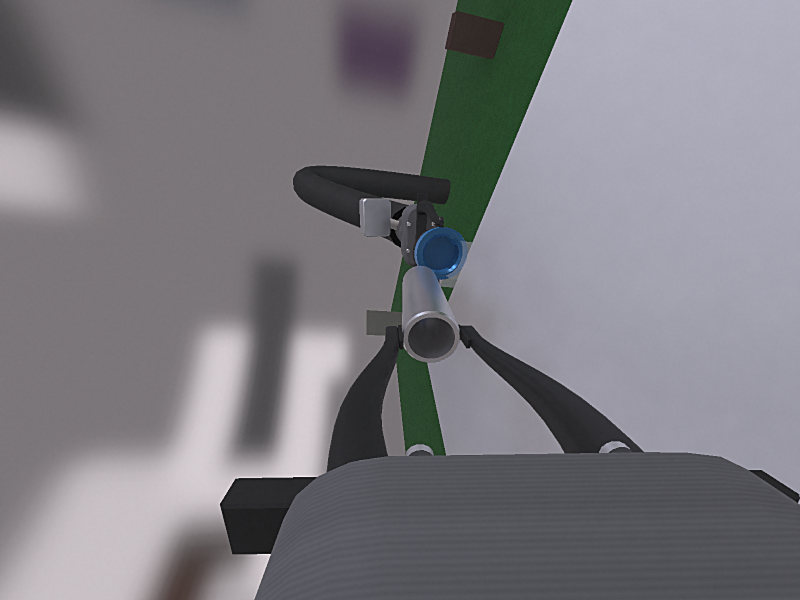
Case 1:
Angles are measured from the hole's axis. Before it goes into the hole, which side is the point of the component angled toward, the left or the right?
It's angled toward the right.
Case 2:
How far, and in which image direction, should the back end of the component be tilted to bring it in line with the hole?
7° to the right
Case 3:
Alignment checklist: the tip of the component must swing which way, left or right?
left
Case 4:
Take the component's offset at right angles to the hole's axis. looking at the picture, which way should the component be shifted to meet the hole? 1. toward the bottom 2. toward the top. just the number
2
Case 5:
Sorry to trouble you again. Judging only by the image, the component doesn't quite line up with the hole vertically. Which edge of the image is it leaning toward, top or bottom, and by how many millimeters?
Bottom, 25 mm
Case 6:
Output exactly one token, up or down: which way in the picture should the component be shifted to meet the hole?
up
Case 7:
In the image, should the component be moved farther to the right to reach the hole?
Yes
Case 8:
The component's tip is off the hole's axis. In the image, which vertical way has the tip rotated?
Up
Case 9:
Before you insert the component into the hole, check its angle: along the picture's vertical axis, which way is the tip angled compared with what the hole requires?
Up
